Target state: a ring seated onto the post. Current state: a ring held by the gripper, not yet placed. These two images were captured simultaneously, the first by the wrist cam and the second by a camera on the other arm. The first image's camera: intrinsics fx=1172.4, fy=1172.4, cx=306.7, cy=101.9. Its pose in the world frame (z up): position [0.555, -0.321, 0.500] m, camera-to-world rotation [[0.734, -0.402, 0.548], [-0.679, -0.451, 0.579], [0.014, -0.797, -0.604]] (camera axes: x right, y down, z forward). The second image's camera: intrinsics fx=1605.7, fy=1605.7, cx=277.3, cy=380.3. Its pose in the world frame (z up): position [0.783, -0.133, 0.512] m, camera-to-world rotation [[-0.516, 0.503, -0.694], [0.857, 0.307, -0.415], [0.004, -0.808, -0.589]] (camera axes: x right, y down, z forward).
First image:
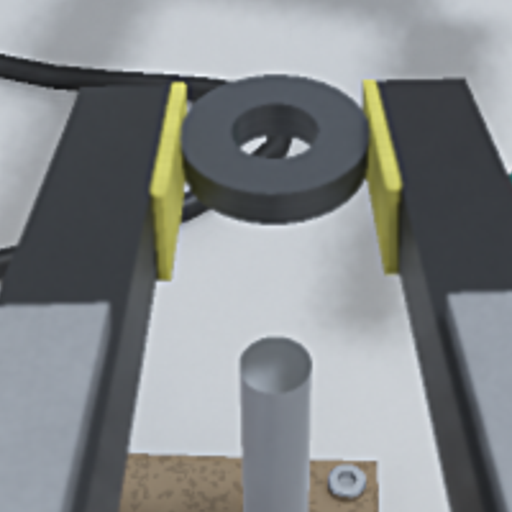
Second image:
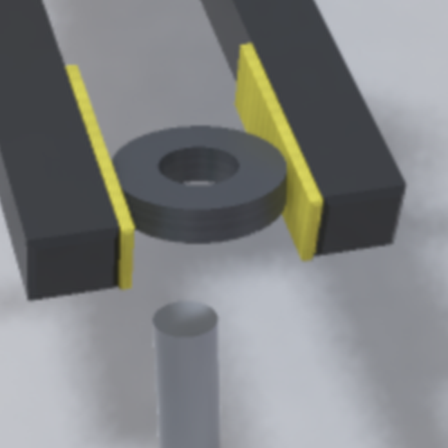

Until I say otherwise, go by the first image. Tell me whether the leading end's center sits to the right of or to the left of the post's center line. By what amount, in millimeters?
0.1 mm right
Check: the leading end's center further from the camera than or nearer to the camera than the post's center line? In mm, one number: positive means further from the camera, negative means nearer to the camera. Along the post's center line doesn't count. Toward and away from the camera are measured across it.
10.4
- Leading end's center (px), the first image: (275, 162)
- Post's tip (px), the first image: (275, 364)
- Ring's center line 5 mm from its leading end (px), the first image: (274, 131)
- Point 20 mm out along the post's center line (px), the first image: (275, 254)
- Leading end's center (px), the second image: (199, 200)
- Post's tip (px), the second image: (185, 318)
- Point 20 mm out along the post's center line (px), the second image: (181, 199)
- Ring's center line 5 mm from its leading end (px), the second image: (198, 167)
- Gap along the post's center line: 25.6 mm
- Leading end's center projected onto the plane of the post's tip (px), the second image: (203, 358)
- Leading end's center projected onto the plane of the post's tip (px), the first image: (276, 304)
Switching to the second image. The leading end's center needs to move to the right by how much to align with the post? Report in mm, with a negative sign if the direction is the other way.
-2.4
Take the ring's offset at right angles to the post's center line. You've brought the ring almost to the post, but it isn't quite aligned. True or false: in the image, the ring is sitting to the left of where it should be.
False
